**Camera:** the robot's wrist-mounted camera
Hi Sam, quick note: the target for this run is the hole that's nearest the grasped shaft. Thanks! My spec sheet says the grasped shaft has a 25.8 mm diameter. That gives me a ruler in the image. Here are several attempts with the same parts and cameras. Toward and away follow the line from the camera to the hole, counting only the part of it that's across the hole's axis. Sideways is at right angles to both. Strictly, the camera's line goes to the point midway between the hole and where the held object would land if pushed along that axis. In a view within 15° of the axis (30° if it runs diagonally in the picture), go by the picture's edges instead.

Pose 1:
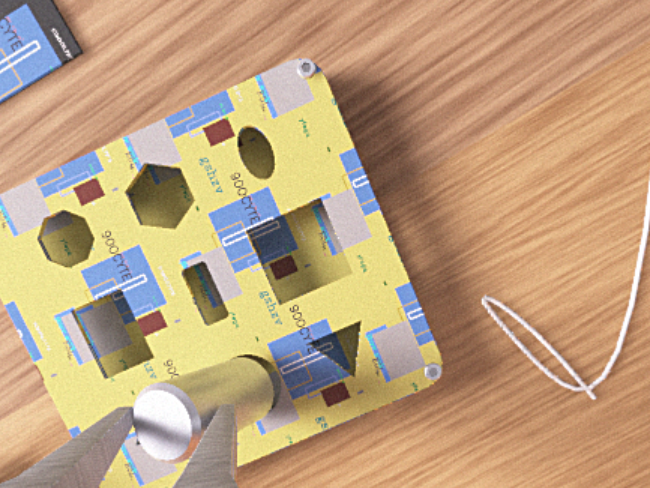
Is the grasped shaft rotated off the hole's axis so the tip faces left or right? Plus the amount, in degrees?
Right, 21 deg
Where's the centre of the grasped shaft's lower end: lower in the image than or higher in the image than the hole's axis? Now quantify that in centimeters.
Lower, 0.01 cm
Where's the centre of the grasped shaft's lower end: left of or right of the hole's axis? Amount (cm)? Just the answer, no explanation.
0.00 cm
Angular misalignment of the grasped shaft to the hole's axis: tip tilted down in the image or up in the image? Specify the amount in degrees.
Up, 1 deg
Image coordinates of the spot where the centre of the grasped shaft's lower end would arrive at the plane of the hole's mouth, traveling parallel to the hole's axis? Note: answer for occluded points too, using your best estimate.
(248, 386)

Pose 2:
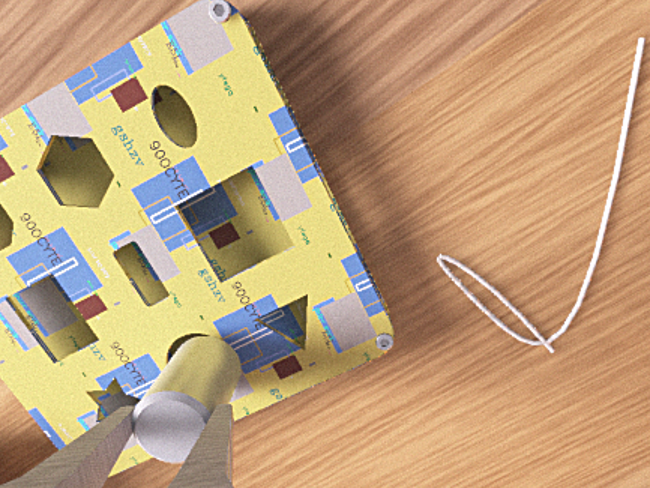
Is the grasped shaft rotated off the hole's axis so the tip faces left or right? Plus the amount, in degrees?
0 deg
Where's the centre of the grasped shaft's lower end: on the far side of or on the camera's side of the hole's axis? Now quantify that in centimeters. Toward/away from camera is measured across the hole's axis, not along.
Camera's side, 0.24 cm
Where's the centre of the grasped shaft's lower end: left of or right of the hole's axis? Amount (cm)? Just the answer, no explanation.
Right, 0.34 cm
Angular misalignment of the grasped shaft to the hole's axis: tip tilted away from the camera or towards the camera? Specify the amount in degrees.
0 deg
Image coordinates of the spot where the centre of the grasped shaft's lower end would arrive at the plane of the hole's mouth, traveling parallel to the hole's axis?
(209, 363)

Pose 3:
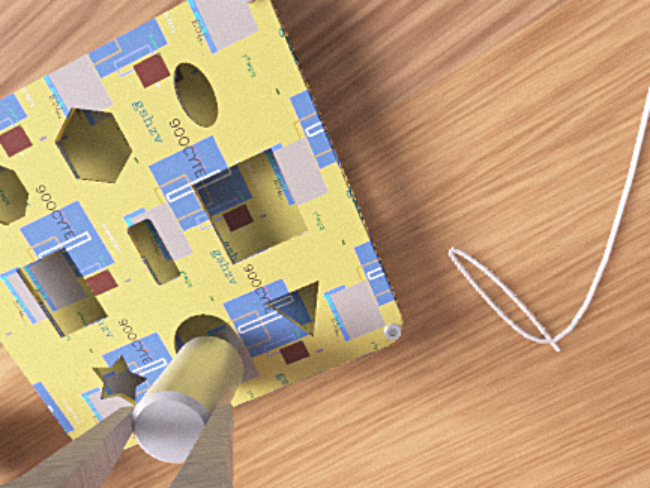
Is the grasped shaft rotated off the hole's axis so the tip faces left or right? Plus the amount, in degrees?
Right, 1 deg
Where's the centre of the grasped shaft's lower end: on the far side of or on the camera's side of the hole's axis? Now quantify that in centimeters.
Far side, 0.42 cm
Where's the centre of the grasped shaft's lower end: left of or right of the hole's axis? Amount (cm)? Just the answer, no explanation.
Right, 0.55 cm
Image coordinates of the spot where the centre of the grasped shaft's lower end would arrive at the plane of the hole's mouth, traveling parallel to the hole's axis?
(214, 360)

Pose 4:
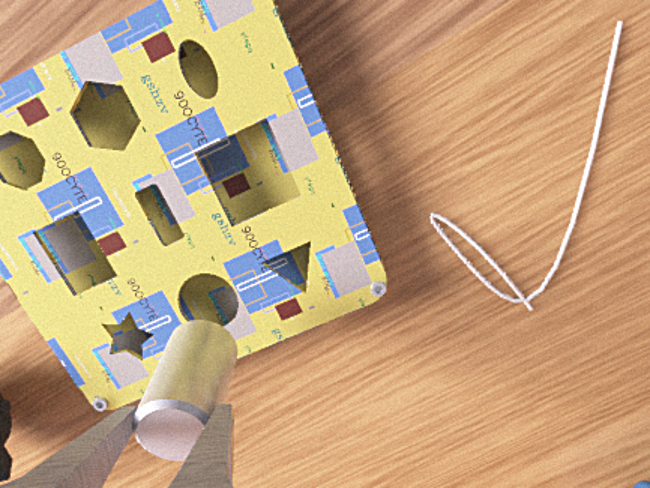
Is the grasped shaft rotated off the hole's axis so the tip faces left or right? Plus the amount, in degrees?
Left, 1 deg
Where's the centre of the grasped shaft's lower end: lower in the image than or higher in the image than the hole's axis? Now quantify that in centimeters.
Lower, 0.80 cm
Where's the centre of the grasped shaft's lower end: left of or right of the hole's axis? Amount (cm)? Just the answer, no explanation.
Right, 0.48 cm
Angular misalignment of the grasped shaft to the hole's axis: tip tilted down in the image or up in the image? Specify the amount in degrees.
Up, 12 deg
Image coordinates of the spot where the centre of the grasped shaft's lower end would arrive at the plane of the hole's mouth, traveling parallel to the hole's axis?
(220, 320)
